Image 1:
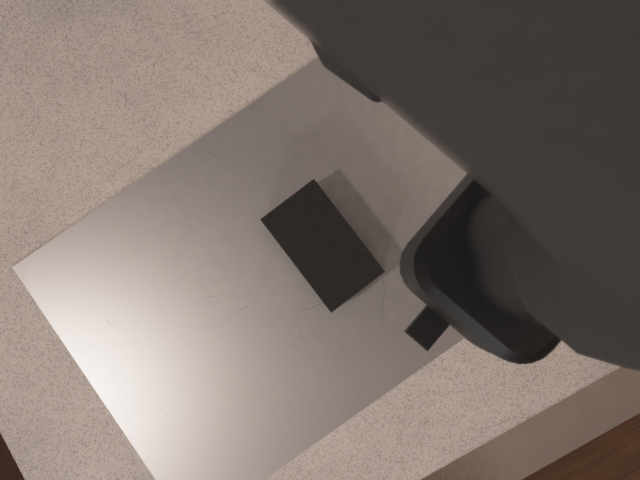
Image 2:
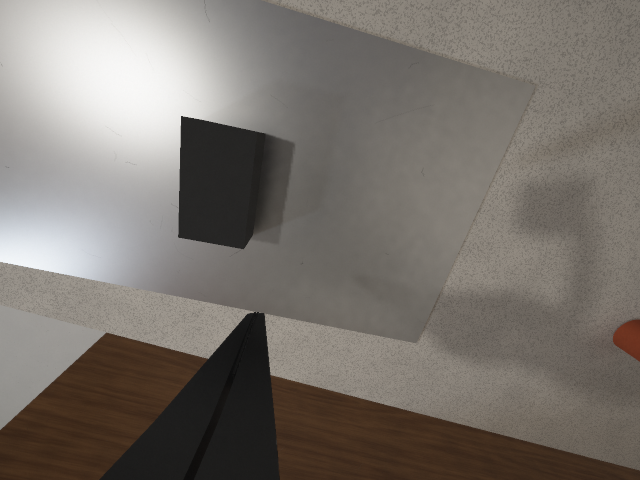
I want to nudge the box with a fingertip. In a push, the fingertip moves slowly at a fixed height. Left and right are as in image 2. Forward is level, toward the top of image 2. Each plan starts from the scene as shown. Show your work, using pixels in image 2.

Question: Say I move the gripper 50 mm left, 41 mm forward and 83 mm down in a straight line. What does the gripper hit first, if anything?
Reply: Path of the gripper's tip: (257, 317) to (206, 199)
Height above the table: 87 mm to 5 mm
After 76 mm, a finger hits the box at (215, 228).
Answer: The box

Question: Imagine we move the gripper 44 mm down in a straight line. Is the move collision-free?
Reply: Path of the gripper's tip: (257, 317) to (270, 275)
Height above the table: 87 mm to 44 mm
Nothing is in the way.
Answer: Yes.

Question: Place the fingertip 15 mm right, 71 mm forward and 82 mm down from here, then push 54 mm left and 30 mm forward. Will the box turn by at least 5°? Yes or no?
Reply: Center of mass: (222, 184)
Path: (295, 157) to (210, 109)
Looking along the push, its line passes 39 mm right of the center of mass.
Pushing on the right turns it counterclockwise.
Answer: Yes

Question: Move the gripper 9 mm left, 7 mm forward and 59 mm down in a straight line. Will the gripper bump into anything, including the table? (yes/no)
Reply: Path of the gripper's tip: (257, 317) to (260, 256)
Height above the table: 87 mm to 29 mm
Nothing is in the way.
Answer: no

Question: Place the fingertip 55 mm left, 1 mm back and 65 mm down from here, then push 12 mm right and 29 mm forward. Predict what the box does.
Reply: Center of mass: (222, 184)
Path: (199, 263) to (209, 224)
The line of the push goes through the center of mass.
That leaves almost no lever to turn it.
Answer: It slides along with almost no turn.

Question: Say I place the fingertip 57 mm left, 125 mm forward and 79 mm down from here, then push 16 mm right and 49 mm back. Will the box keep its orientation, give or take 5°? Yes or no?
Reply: Center of mass: (222, 184)
Path: (172, 65) to (210, 150)
The line of the push goes through the center of mass.
That leaves almost no lever to turn it.
Answer: Yes
